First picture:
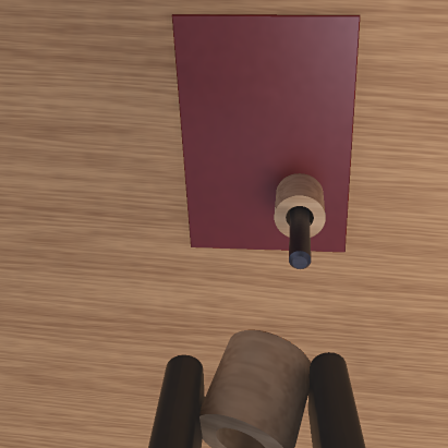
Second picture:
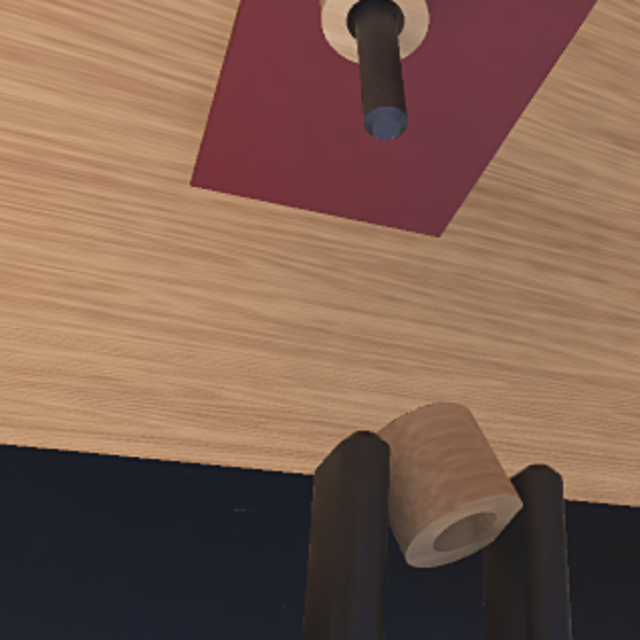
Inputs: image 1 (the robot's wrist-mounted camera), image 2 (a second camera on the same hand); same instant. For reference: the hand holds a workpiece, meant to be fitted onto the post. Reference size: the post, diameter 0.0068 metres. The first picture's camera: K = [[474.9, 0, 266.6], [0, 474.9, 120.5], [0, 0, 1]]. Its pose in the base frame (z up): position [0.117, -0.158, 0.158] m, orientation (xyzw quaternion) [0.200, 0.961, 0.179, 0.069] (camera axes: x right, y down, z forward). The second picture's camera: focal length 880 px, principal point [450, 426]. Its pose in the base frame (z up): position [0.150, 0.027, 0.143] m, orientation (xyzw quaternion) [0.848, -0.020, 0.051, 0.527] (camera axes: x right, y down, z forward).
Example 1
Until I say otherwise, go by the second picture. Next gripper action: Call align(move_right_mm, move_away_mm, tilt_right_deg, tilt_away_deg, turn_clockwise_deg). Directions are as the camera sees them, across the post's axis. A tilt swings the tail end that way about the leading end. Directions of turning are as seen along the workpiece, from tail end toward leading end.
align(0.2, -14.7, -19, 4, 0)
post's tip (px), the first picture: [299, 262]
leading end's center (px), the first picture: [270, 357]
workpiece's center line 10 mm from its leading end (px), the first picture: [253, 408]
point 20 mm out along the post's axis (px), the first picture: [300, 312]
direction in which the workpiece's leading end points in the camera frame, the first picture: [0.32, -0.54, 0.78]
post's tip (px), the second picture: [386, 129]
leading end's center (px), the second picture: [417, 440]
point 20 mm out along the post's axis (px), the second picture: [397, 232]
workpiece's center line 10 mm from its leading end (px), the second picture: [446, 496]
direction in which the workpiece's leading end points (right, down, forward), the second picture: [-0.42, -0.78, 0.47]
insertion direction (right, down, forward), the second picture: [-0.11, -0.89, 0.44]
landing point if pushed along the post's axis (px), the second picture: [392, 194]
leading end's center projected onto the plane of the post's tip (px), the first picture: [279, 224]
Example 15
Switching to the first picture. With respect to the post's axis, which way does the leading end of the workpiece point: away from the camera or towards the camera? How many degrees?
12° towards
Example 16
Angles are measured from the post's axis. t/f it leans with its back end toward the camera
false
